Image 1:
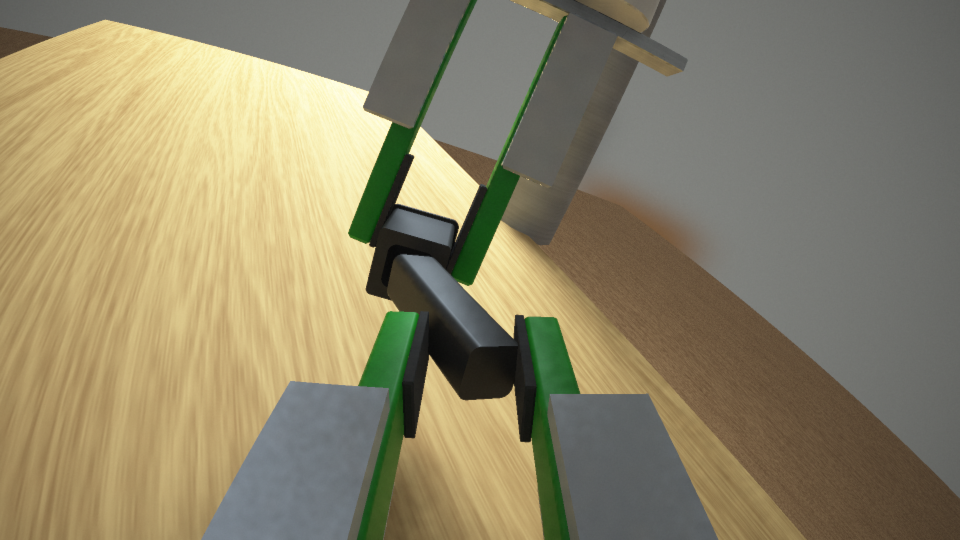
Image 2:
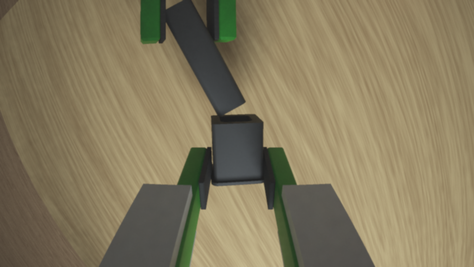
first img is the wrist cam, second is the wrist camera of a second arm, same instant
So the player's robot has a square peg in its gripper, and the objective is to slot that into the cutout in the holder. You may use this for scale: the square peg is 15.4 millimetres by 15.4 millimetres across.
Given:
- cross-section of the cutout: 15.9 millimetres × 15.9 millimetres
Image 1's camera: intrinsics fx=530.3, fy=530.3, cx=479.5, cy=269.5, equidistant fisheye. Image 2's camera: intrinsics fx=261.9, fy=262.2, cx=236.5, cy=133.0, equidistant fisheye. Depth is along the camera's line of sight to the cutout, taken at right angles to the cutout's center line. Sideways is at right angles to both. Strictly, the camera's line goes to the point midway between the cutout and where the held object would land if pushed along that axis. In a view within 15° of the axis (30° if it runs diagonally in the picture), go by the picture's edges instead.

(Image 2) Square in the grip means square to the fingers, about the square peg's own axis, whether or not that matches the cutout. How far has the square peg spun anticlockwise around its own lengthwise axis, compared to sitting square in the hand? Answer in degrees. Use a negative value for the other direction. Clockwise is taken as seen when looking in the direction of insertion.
-14
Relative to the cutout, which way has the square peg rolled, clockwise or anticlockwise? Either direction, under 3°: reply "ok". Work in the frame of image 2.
ok
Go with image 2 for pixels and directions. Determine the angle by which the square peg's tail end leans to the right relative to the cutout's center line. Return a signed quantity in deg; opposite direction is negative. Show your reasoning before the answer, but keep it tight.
Tip at (230, 107)
50 mm back along its center line: (182, 19)
If it were straight, that would be at (229, 8)
The difference has a component of 45.9 px to the left
At about 2.04 px/mm, that's 45.9 / 2.04 = 22.5 mm
Its tail end leans asin(22.5 / 50) = 27° that way, so its tip points to the right
Answer: -27
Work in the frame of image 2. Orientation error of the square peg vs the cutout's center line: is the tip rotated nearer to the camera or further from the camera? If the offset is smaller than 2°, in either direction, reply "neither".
Further
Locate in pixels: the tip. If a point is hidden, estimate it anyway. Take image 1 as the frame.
(411, 277)
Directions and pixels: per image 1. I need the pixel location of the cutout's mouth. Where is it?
(407, 270)
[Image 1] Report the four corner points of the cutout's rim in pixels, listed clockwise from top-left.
(390, 242), (435, 255), (423, 297), (379, 285)
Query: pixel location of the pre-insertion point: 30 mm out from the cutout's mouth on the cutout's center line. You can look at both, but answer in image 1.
(393, 305)
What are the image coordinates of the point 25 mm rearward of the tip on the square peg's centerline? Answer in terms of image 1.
(441, 312)
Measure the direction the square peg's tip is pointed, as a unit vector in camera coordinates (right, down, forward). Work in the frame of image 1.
[-0.44, -0.40, 0.80]
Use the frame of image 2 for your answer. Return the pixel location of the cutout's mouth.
(235, 118)
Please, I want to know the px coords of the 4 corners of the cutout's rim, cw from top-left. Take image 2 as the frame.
(219, 116), (248, 115), (253, 121), (220, 122)
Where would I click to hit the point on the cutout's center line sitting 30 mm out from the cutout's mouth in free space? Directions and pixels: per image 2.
(234, 59)
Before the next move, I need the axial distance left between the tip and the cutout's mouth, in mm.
5.9
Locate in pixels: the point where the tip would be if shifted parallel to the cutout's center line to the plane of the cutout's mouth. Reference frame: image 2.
(230, 118)
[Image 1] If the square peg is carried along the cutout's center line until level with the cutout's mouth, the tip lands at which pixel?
(414, 271)
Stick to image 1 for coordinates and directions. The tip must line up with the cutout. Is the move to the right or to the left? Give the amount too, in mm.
2.3 mm left
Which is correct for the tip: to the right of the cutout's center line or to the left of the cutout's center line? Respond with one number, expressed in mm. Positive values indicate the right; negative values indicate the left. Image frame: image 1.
+2.3
